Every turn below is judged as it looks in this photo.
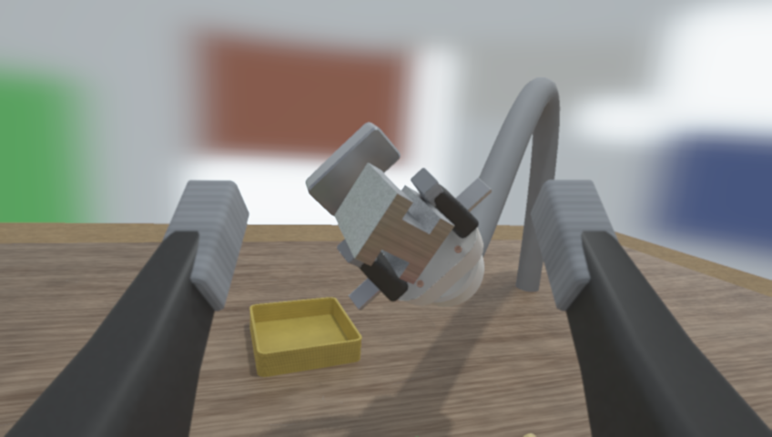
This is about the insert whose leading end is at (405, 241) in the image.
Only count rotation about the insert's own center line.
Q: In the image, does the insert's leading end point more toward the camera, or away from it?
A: toward
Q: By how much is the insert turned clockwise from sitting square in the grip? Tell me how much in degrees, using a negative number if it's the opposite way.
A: -16
